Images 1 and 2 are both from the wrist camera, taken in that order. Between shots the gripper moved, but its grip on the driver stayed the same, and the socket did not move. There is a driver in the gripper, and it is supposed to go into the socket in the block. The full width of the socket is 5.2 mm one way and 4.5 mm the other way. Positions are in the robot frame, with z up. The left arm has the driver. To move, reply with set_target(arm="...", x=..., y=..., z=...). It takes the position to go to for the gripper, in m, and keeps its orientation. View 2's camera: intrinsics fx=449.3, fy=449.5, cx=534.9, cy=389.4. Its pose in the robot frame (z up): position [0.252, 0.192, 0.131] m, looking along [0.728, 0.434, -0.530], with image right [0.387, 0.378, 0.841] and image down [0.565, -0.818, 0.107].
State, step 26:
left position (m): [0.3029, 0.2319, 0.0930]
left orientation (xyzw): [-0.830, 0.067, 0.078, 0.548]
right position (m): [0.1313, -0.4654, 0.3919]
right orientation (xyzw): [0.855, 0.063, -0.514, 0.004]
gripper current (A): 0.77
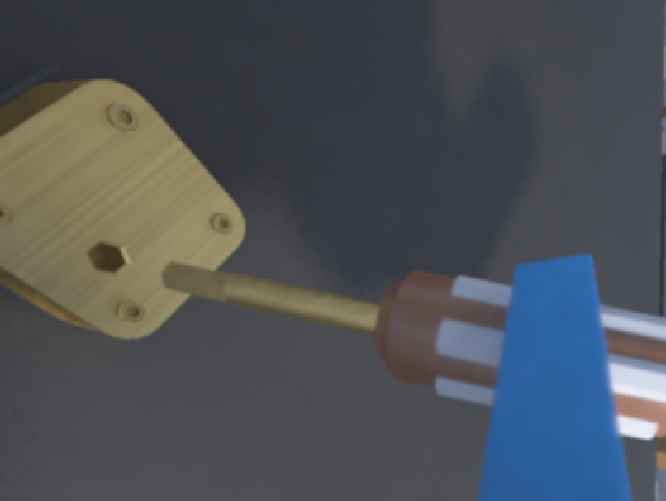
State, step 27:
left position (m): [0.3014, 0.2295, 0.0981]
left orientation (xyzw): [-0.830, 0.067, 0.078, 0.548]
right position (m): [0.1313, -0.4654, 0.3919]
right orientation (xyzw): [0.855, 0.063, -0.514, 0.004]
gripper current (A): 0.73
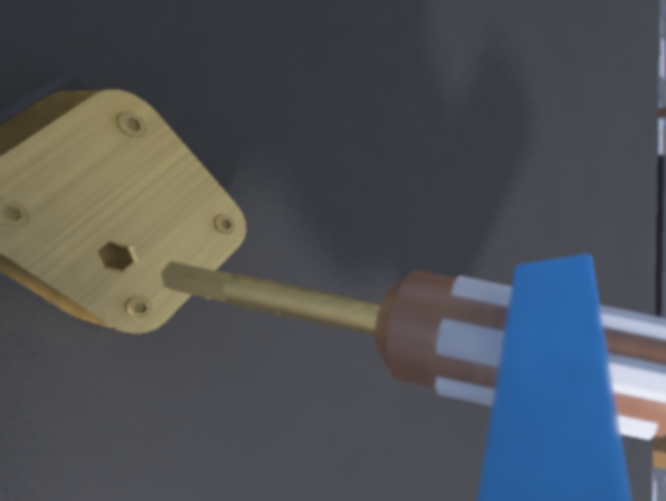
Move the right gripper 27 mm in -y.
set_target(arm="right", x=0.1313, y=-0.4924, z=0.3919)
